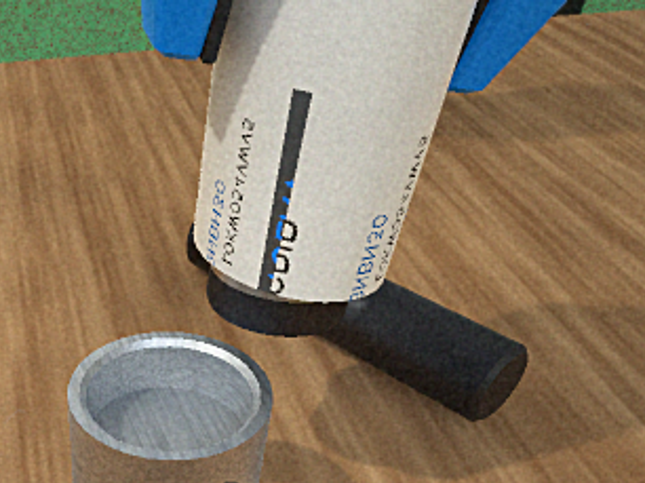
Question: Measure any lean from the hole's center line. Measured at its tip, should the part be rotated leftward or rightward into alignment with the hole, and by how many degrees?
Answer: Rightward, 3.4°
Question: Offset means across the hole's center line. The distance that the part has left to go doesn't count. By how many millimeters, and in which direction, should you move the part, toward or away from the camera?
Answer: 21.0 mm toward the camera
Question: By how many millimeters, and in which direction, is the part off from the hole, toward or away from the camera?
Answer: 21.0 mm away from the camera
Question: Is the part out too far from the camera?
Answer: Yes
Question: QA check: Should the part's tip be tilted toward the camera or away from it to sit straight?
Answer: The tip should be tilted 5.4° away from the camera.
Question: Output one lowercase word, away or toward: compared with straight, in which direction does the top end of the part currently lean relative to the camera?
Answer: away
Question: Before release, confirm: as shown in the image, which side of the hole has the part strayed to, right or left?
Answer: Right
